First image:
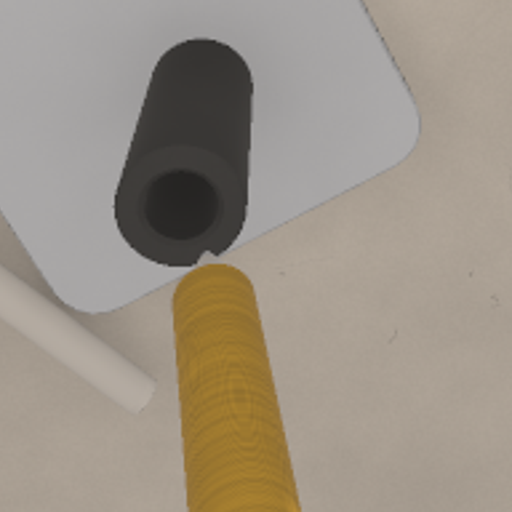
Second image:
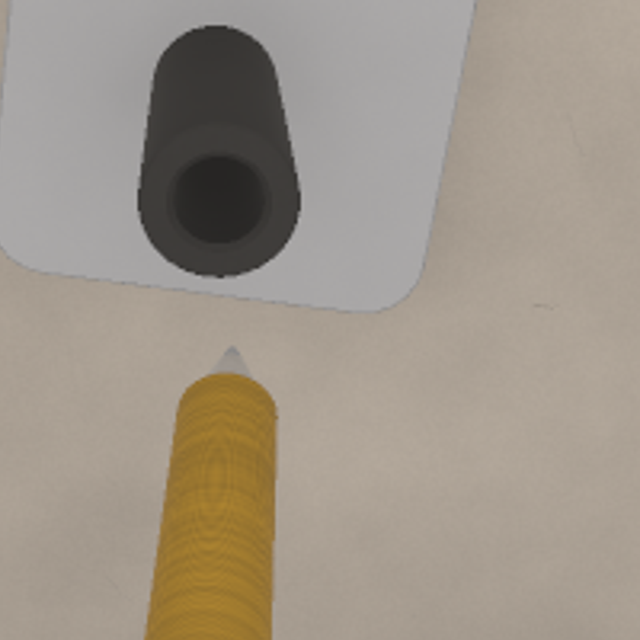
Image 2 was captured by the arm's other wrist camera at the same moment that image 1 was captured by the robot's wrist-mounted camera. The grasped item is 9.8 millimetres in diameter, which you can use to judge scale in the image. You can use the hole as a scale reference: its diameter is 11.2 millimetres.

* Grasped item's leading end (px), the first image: [207, 254]
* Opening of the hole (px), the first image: [180, 208]
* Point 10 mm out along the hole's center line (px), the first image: [175, 237]
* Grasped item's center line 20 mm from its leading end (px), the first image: [218, 331]
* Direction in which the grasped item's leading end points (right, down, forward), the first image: [-0.23, -0.23, 0.95]
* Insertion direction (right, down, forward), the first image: [-0.12, -0.24, 0.96]
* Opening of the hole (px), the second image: [219, 202]
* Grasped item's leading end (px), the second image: [232, 350]
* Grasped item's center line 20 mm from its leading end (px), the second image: [223, 458]
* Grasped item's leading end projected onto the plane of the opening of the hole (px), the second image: [228, 260]
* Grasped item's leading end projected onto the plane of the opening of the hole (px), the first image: [216, 174]

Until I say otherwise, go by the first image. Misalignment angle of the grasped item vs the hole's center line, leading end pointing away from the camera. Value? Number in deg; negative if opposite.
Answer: 1

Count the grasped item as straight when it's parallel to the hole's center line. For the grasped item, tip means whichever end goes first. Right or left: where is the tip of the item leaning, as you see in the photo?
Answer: left

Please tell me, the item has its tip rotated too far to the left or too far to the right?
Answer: Too far to the left.

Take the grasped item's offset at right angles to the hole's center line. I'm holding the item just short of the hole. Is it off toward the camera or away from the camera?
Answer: It's off toward the camera.

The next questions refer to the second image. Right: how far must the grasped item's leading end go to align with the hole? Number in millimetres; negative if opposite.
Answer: -0.8

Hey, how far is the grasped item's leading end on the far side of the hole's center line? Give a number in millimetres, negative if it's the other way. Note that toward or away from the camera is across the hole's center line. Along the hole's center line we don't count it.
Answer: 7.5

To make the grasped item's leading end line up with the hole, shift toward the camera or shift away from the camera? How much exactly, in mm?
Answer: 7.5 mm toward
